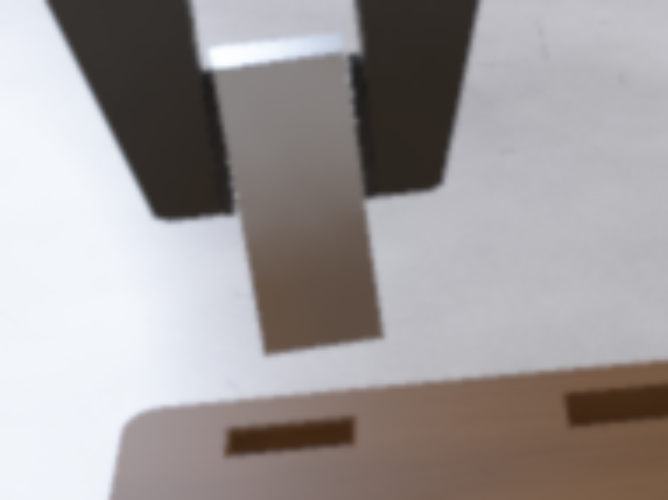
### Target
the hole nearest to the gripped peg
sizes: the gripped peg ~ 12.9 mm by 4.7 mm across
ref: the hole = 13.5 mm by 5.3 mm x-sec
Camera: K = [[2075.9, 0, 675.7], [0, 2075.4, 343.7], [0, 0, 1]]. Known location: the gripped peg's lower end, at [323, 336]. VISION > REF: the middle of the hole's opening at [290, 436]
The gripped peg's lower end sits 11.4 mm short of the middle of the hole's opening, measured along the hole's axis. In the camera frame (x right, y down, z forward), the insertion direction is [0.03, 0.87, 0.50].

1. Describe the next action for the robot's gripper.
Twist the gripped peg 4° clockwise, as seen from its tail end. Shift the gripped peg 0.0049 m left and 0.0009 m toward the camera. Then push it straight in.
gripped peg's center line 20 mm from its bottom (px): [296, 170]
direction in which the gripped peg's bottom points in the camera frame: [0.05, 0.85, 0.52]
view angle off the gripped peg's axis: 60°
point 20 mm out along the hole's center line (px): [267, 276]
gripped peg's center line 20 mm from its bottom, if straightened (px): [301, 169]
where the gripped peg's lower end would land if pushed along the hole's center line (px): [334, 425]
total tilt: 2°
